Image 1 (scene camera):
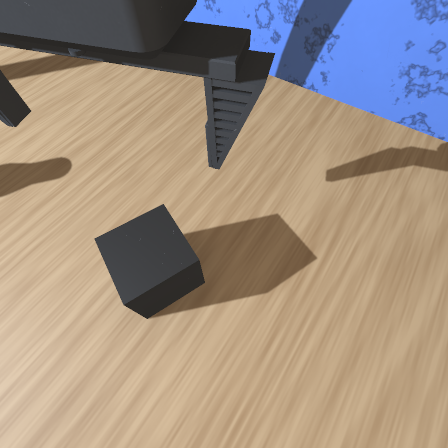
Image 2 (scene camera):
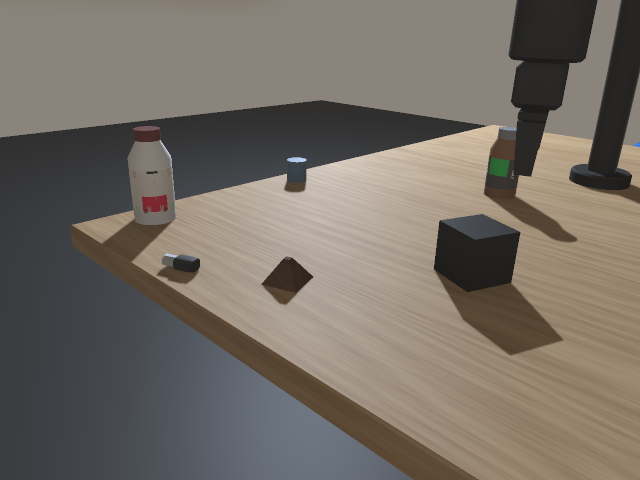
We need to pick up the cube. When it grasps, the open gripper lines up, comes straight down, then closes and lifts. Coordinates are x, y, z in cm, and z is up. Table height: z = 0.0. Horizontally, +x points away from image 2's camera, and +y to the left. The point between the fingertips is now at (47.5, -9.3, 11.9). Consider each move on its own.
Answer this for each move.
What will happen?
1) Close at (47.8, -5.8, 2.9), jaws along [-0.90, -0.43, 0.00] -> It's held firmly, and lifts cleanly.
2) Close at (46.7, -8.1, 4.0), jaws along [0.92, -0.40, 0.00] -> It slips out as the fingers close.
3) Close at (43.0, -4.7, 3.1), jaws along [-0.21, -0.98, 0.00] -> The fingers miss it, and close on air.
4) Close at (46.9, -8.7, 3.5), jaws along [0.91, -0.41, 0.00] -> It slips out as the fingers close.
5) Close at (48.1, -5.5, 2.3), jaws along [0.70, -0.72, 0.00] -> It's held firmly, and lifts cleanly.
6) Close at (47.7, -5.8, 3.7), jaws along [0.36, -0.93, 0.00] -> It's held firmly, and lifts cleanly.
